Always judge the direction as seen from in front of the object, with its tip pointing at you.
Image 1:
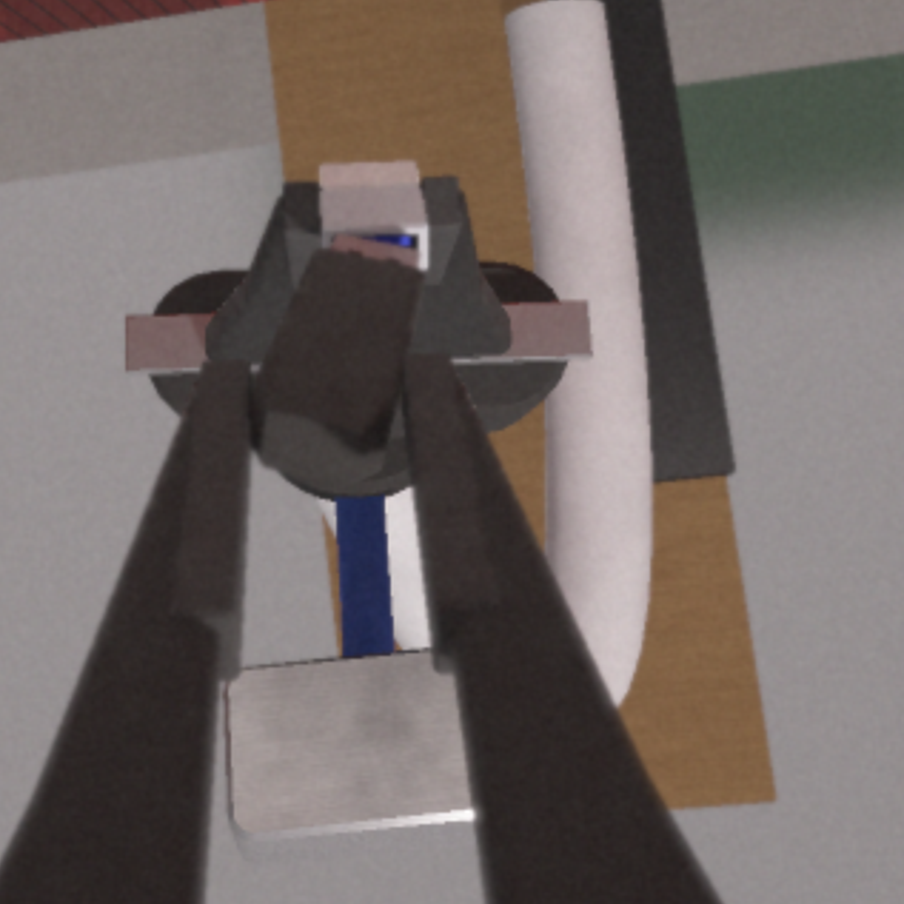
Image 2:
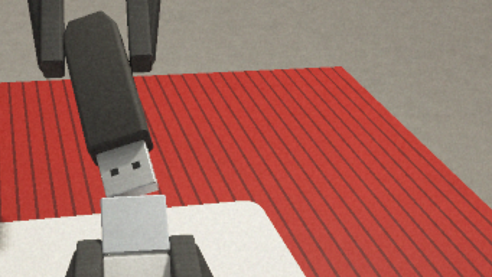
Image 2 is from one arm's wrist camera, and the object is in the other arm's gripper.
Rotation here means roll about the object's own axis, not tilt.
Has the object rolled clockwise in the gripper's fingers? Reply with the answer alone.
No
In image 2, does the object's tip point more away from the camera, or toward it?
Toward
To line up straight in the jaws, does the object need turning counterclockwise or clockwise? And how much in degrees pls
11° clockwise
